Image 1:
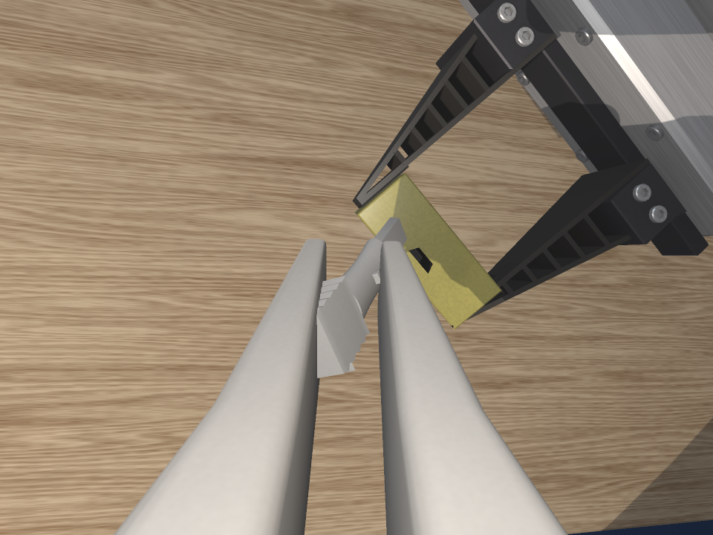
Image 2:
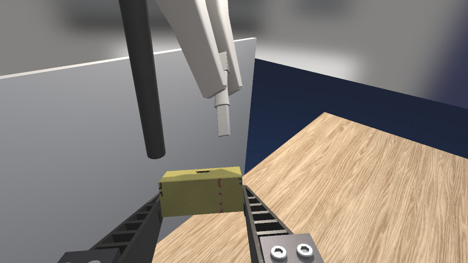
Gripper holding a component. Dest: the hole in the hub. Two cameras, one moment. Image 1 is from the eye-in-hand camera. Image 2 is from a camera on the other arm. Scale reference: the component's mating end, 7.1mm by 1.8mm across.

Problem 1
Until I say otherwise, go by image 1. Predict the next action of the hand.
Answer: Tilt the component's tail end 20° right and 17° up in the image, pivoting on its leading end. Roll it 20° counterclockwise, as seen from its tail end. Shift the component 9 mm right and 9 mm down in the image. Then guide it straight in.
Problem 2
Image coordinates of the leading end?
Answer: (399, 229)
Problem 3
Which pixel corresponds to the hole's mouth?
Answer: (422, 258)
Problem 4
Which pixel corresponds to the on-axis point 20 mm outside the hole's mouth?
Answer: (435, 269)
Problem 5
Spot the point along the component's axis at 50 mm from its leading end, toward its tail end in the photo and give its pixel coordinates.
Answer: (319, 343)
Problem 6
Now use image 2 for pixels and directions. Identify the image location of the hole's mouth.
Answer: (202, 171)
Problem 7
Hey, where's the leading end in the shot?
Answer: (223, 135)
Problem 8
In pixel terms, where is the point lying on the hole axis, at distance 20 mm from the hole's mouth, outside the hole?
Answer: (200, 135)
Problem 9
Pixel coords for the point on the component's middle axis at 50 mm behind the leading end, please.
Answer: (219, 57)
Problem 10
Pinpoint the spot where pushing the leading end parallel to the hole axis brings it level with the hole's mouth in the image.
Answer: (225, 169)
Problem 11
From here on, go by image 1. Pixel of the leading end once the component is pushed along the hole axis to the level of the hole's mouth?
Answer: (391, 224)
